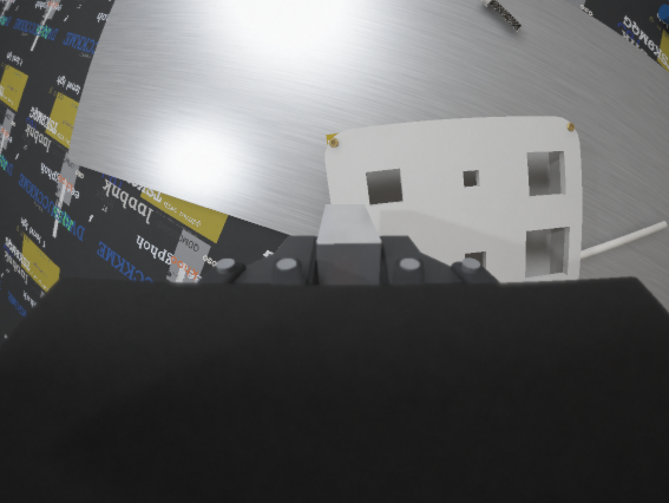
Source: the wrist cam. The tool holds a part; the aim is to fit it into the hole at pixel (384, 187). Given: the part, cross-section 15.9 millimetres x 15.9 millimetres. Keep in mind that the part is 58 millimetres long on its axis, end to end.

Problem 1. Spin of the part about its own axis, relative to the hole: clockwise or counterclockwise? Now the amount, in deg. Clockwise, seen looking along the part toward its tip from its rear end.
Clockwise, 7°
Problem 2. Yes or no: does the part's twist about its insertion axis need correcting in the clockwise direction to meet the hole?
No
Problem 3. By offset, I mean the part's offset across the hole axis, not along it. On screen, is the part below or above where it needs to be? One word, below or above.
below
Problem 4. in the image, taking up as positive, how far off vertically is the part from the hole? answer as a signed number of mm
-13 mm
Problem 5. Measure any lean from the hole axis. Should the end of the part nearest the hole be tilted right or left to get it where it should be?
right
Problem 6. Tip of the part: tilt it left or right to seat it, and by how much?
Right by 6°
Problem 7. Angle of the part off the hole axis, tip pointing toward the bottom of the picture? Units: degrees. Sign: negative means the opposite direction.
-2
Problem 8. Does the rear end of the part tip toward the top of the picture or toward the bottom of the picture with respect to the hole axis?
Down
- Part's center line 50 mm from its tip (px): (348, 262)
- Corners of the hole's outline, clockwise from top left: (365, 172), (400, 168), (403, 202), (369, 206)
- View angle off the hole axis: 5°
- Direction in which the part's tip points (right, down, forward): [-0.01, -0.29, 0.96]
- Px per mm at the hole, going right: 2.1
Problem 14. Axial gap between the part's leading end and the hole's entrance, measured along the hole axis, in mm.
Can't tell exactly when looking along the axis: about 10 to 27 mm. A look from the side would help.
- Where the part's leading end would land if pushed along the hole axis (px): (349, 213)
